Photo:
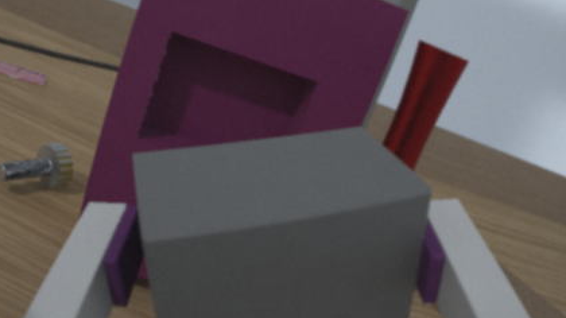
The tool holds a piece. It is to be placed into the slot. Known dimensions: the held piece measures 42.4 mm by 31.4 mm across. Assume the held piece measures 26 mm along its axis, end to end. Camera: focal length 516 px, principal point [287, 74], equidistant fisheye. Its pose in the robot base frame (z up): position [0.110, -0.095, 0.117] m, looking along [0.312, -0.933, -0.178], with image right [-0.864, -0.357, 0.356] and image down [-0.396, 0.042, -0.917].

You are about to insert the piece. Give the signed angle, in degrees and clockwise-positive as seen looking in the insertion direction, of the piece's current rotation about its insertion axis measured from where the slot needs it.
-21°

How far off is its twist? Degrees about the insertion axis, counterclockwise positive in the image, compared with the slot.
+21

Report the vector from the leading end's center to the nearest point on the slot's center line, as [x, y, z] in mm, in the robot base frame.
[4.2, 2.4, 1.1]

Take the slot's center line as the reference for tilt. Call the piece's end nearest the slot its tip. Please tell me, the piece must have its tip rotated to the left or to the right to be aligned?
To the right.

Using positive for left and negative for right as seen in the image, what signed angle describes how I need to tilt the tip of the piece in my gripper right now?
-11°

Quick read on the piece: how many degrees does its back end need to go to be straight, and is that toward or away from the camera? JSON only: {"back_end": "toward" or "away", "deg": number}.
{"back_end": "toward", "deg": 4}

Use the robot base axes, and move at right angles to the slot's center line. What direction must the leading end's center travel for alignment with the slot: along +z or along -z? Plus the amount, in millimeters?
+z, 1.1 mm

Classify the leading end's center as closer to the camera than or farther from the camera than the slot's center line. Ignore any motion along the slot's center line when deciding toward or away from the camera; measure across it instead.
Farther

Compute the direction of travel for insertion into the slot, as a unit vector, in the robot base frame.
[0.50, -0.86, 0.00]
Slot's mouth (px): [226, 110]
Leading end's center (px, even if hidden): [253, 213]
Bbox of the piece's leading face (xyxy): [135, 128, 357, 289]
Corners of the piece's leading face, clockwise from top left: [135, 154], [357, 128], [347, 255], [154, 289]
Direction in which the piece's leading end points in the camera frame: [-0.31, -0.29, 0.90]
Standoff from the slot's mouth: 56.4 mm
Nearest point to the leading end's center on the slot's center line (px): [231, 201]
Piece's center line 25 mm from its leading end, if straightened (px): [265, 293]
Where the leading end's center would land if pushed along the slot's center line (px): [240, 119]
